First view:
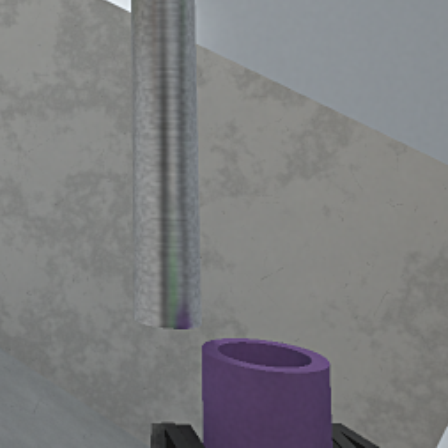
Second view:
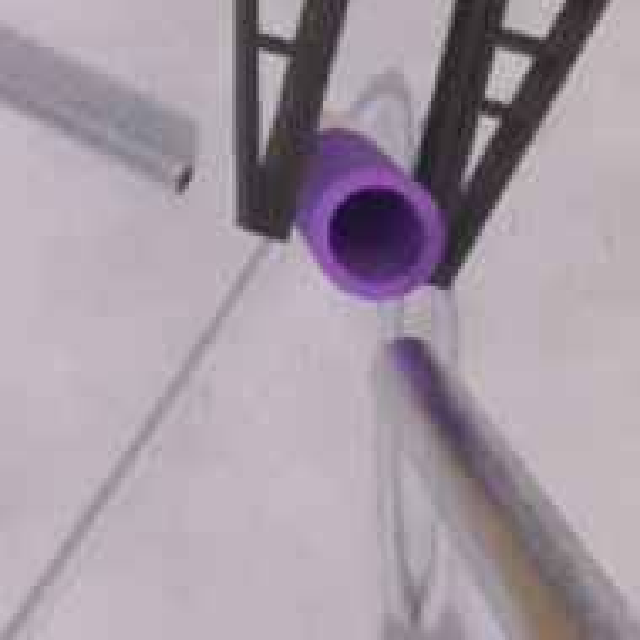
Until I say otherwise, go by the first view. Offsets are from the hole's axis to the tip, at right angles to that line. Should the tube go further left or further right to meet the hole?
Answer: right
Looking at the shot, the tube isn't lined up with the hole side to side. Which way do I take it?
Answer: Right
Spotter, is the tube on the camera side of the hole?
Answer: No
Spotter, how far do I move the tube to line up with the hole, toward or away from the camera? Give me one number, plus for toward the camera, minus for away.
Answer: +12.7 mm
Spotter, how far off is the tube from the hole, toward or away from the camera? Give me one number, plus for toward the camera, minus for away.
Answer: -12.7 mm
